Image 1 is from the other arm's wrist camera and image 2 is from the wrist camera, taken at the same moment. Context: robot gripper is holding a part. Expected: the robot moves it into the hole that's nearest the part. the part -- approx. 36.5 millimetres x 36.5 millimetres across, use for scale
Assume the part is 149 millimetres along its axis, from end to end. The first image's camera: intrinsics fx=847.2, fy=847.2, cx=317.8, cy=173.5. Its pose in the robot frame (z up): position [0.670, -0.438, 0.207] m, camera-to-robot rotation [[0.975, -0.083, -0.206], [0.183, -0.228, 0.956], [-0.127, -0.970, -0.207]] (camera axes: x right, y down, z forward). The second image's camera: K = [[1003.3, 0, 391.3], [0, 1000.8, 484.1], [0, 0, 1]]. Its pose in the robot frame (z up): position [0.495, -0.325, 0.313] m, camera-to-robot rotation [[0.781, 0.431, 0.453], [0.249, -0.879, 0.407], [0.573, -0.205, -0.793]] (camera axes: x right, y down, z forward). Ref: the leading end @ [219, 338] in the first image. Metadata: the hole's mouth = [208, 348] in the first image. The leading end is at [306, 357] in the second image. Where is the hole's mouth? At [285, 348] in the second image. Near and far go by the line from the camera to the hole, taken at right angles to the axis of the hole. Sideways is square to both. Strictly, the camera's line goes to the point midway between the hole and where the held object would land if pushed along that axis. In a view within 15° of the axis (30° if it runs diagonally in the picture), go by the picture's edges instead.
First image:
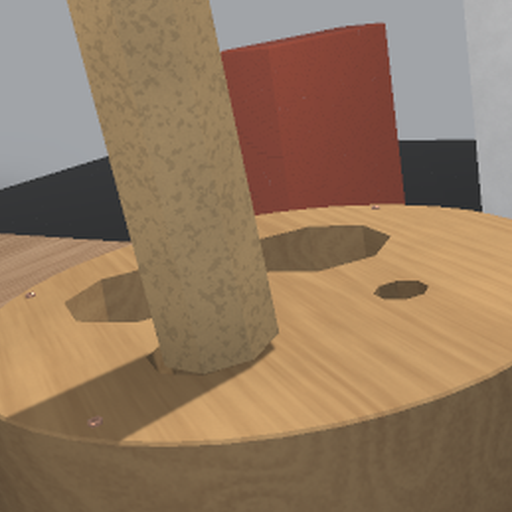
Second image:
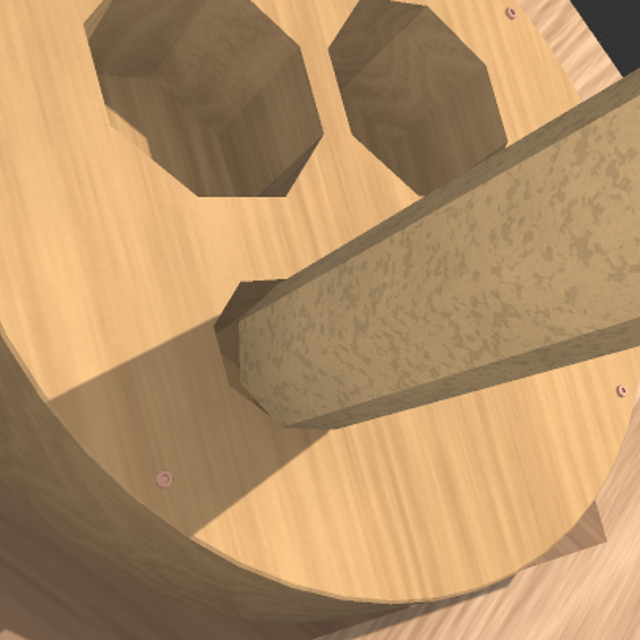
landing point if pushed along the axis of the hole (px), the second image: [298, 362]
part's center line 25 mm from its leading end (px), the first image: [202, 268]
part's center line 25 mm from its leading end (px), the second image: [353, 337]
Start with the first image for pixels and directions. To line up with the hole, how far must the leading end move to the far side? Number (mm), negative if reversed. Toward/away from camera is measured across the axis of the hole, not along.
3.1
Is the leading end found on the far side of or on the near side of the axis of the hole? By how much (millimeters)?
3.1 mm to the near side
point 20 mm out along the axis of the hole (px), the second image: [325, 322]
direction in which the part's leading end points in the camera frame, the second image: [-0.52, 0.08, 0.85]
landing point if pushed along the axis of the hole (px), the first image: [221, 349]
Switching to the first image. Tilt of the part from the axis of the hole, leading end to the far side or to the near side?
far side
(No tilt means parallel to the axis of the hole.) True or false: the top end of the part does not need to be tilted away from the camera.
False
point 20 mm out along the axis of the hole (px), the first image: [198, 289]
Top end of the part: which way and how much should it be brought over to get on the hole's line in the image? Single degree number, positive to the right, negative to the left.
4°
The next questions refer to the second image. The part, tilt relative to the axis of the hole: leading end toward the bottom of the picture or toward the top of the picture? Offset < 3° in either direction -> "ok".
up
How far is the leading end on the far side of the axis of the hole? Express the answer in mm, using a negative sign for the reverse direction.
1.3
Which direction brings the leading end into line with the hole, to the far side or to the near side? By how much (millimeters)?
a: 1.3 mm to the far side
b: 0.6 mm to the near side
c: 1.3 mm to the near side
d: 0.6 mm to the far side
c
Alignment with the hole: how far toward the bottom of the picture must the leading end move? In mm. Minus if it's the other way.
-4.8
